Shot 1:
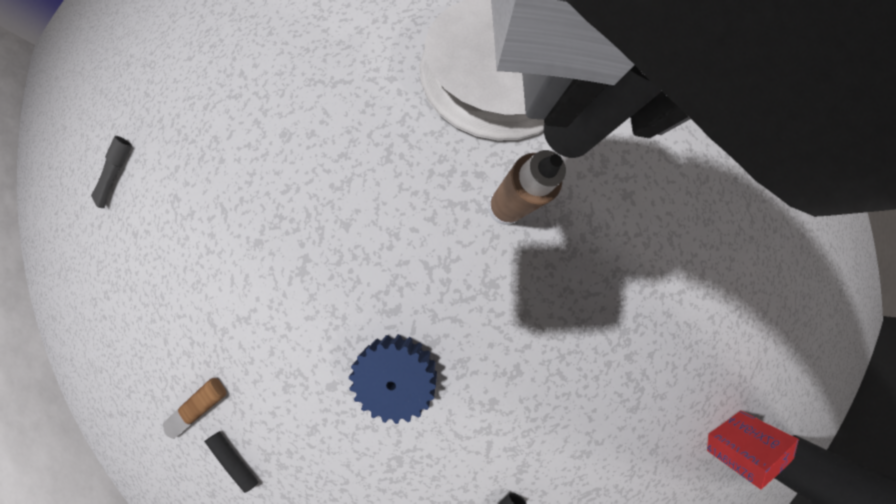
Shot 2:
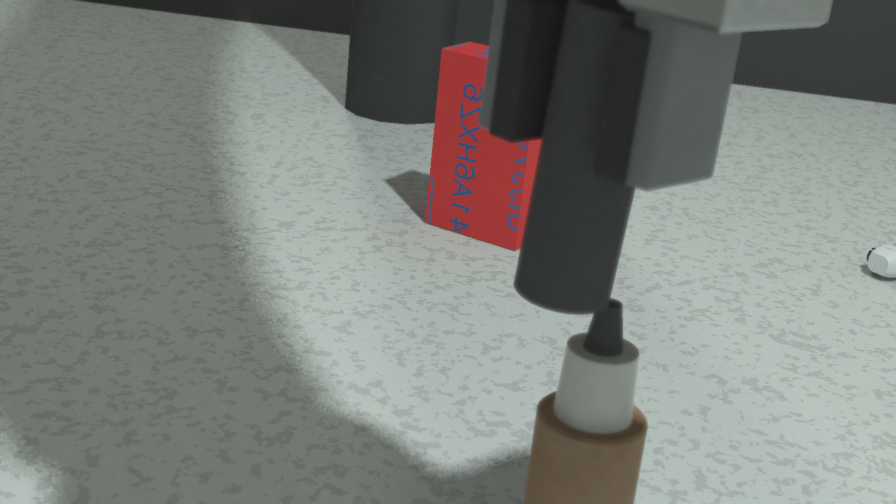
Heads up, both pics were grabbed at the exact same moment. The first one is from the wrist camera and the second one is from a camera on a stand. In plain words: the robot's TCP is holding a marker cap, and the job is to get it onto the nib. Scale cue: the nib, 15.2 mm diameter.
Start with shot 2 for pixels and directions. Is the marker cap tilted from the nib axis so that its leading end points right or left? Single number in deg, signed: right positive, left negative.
-3

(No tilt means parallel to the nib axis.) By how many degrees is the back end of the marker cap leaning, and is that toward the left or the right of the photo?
3°, toward the right.

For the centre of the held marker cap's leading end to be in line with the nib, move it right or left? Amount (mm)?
Right, 9.1 mm

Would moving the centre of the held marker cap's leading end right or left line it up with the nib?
Right

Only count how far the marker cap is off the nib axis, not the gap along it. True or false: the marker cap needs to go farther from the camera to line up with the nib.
True

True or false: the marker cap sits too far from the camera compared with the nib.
False
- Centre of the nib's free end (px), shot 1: (556, 160)
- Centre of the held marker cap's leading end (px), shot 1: (568, 133)
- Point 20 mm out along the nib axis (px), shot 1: (579, 139)
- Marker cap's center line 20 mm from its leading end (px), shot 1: (589, 108)
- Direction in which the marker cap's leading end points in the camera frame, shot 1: [0.05, 0.00, 1.00]
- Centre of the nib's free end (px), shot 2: (610, 302)
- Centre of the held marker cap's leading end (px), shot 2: (561, 293)
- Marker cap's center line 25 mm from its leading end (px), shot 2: (588, 164)
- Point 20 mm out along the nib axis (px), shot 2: (626, 201)
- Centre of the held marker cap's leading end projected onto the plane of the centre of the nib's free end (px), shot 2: (559, 304)
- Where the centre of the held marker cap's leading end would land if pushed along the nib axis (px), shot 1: (566, 135)
